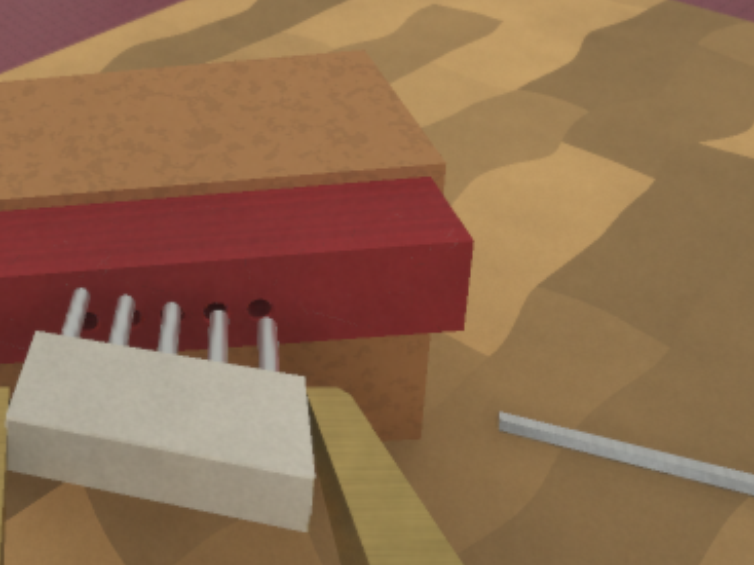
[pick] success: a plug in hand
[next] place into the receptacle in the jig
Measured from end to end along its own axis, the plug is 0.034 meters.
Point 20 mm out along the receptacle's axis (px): [189, 414]

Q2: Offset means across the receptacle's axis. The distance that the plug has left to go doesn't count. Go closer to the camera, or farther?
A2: Farther.

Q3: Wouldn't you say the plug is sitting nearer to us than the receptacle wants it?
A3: Yes

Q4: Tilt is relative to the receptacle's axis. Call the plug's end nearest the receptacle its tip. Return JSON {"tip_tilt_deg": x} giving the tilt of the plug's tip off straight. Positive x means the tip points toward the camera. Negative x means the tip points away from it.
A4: {"tip_tilt_deg": -11}

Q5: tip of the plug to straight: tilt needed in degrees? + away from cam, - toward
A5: -11°
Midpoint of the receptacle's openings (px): [172, 316]
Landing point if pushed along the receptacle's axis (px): [167, 281]

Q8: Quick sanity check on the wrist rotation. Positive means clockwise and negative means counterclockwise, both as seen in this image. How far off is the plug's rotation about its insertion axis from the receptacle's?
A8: 6°

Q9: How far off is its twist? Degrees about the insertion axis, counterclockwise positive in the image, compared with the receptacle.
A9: -6
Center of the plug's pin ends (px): [172, 310]

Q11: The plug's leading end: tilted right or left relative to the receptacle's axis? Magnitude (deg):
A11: Right, 11°
